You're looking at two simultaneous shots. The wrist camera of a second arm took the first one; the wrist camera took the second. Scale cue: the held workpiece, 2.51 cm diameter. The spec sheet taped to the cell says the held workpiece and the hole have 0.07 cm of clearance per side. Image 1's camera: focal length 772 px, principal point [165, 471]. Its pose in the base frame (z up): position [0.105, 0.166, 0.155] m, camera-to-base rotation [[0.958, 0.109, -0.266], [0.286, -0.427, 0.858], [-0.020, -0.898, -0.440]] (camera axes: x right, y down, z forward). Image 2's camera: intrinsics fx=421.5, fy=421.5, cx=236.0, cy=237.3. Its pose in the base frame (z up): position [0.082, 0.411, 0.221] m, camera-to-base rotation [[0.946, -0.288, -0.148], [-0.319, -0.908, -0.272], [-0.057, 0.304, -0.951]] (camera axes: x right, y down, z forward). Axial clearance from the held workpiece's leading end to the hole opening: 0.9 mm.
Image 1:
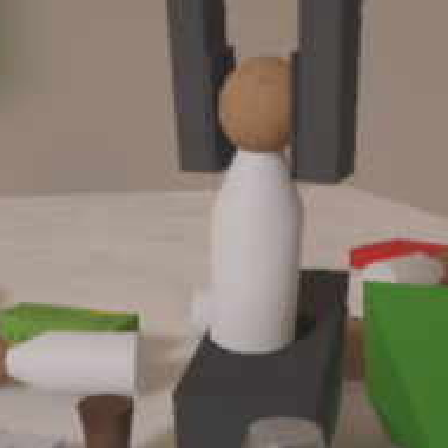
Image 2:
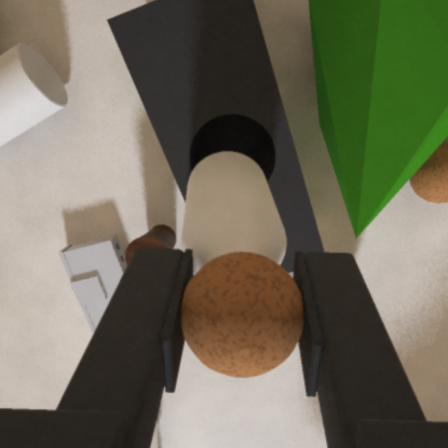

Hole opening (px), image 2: [232, 158]
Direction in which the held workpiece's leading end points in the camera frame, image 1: [0.02, 0.79, 0.61]
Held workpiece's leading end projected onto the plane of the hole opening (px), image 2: [227, 189]
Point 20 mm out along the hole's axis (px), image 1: [273, 261]
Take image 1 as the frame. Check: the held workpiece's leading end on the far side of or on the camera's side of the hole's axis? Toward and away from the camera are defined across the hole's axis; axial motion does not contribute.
Camera's side
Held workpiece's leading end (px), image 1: [251, 333]
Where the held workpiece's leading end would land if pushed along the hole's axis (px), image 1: [251, 336]
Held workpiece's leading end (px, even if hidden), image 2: [227, 190]
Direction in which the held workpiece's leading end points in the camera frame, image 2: [-0.06, -0.46, 0.89]
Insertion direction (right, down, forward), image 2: [0.00, -0.46, 0.89]
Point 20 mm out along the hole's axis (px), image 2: [232, 180]
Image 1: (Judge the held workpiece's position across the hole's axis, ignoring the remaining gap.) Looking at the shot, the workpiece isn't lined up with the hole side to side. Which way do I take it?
Right
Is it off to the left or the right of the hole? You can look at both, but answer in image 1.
left
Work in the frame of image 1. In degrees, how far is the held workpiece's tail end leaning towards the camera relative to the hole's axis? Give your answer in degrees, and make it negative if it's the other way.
2
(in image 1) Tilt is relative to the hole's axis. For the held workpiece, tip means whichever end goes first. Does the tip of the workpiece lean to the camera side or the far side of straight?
It leans to the far side, by 2°.
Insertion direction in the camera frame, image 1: [0.07, 0.81, 0.58]
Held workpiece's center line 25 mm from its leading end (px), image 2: [231, 223]
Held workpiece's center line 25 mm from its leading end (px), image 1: [255, 253]
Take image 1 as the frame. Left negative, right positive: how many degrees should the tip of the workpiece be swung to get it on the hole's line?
3°
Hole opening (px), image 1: [272, 324]
